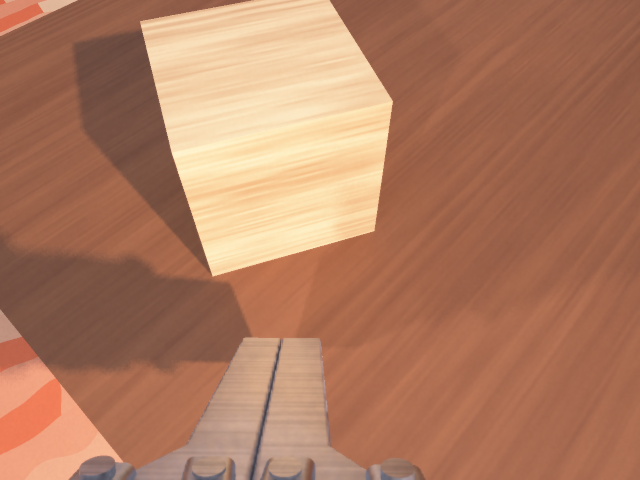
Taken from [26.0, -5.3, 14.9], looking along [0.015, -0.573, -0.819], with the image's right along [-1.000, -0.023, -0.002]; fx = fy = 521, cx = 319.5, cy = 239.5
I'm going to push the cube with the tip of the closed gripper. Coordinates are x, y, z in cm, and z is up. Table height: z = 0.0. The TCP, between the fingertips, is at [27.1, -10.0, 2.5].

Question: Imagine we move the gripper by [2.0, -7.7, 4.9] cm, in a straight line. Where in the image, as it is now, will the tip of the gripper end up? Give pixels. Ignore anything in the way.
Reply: [212, 10]

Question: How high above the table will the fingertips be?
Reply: 7.3 cm

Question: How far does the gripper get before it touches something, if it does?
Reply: About 4.7 cm
